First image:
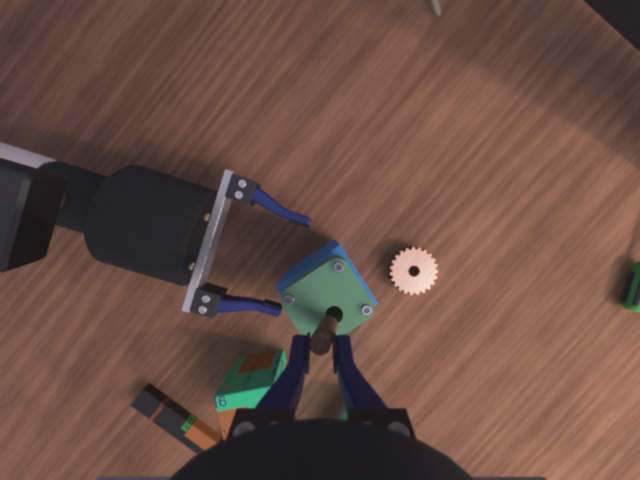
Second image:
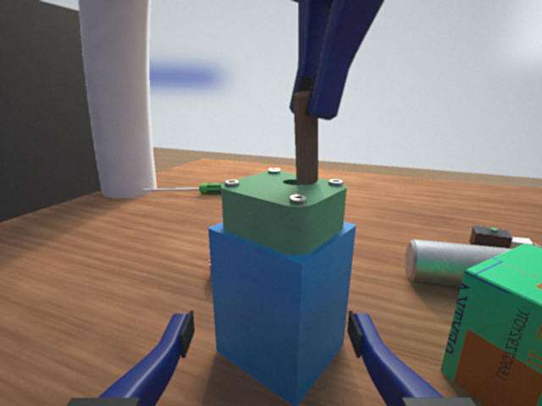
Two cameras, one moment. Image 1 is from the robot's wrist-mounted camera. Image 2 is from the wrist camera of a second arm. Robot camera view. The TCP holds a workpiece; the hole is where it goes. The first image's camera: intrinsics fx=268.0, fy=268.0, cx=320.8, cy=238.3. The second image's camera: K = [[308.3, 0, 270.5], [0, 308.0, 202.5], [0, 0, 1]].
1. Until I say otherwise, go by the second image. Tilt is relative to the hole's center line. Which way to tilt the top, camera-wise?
Away from the camera.
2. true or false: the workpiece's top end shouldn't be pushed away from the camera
false
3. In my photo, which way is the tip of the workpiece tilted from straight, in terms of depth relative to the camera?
Away from the camera
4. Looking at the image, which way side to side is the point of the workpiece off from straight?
Right
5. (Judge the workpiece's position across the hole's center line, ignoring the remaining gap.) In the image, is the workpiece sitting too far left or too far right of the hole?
Right
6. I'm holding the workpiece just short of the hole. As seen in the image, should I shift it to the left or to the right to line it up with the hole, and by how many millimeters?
To the left, 5.7 mm
